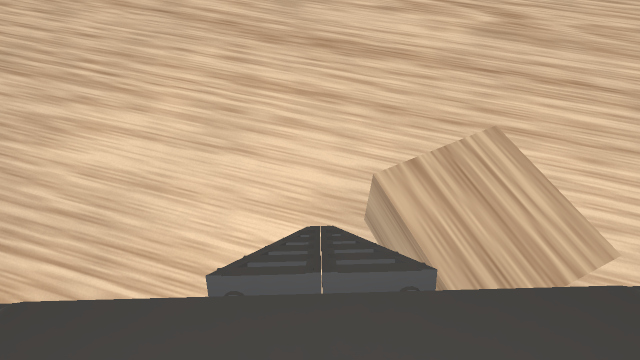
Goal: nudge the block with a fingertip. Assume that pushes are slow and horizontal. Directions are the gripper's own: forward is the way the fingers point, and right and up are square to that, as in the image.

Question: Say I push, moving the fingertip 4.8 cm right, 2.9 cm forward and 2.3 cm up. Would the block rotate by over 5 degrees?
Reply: Yes.
